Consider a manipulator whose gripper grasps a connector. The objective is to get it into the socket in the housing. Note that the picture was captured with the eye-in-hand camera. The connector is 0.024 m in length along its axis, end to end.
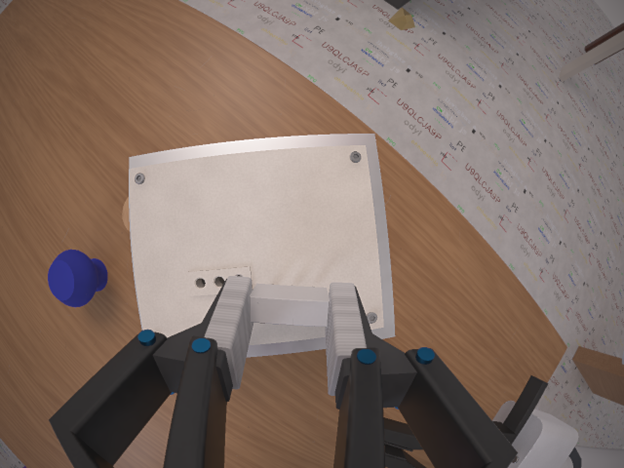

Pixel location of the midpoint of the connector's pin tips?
(292, 289)
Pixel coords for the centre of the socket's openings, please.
(219, 281)
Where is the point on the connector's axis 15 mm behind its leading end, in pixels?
(290, 302)
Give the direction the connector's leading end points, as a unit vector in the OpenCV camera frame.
[-0.02, -0.12, 0.99]
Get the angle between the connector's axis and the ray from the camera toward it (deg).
18
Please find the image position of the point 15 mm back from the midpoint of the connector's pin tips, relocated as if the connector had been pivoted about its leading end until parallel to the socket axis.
(294, 295)
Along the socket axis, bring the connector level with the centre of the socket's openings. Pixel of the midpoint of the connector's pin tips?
(292, 288)
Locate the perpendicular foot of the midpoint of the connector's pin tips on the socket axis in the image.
(218, 282)
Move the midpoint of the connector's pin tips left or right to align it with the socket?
Left
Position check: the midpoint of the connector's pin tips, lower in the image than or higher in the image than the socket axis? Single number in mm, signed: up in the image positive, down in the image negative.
-3
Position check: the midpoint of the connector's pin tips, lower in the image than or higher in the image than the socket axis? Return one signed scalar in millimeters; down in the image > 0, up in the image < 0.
3
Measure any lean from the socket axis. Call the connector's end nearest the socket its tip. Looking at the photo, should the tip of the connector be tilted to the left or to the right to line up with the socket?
To the left.
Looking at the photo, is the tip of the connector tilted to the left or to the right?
To the right.
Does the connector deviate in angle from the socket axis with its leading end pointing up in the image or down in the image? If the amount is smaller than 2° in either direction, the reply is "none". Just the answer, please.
Up
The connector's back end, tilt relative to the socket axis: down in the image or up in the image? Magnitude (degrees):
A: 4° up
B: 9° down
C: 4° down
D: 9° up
B
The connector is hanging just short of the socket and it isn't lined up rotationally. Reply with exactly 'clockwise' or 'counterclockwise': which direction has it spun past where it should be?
clockwise
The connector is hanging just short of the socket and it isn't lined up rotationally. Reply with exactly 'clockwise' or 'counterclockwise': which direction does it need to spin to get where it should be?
counterclockwise
